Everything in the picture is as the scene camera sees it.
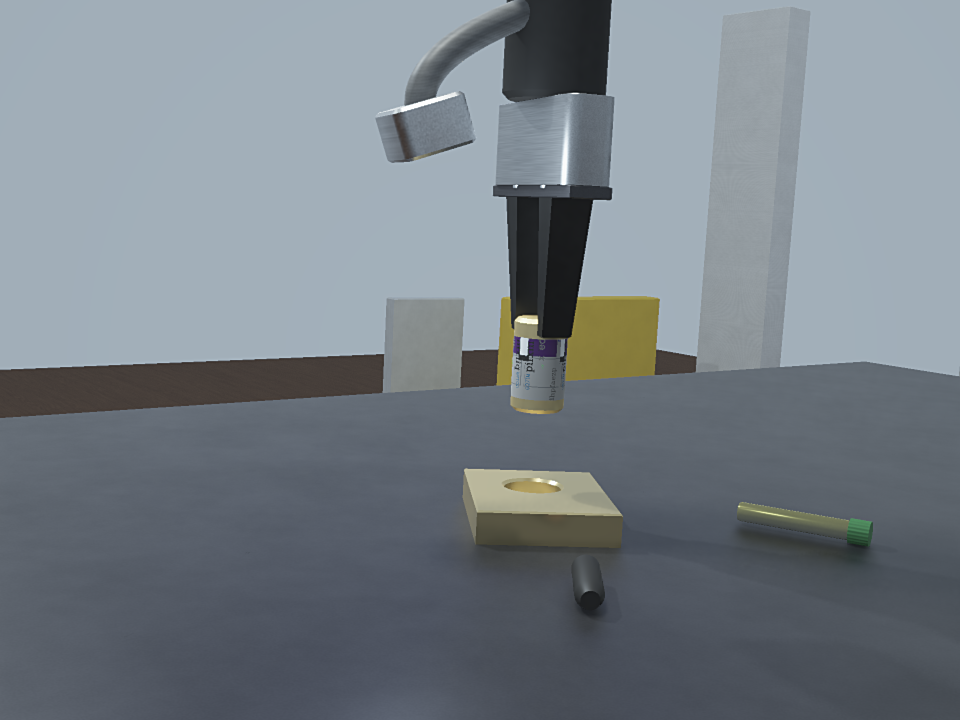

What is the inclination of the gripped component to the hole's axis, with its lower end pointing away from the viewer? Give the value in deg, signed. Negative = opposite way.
0
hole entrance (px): (532, 485)
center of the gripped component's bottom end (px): (536, 409)
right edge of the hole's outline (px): (561, 487)
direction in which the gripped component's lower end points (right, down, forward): [-0.05, 0.99, 0.13]
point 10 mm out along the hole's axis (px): (533, 466)
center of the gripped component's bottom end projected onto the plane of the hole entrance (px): (532, 485)
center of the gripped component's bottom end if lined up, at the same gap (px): (537, 409)
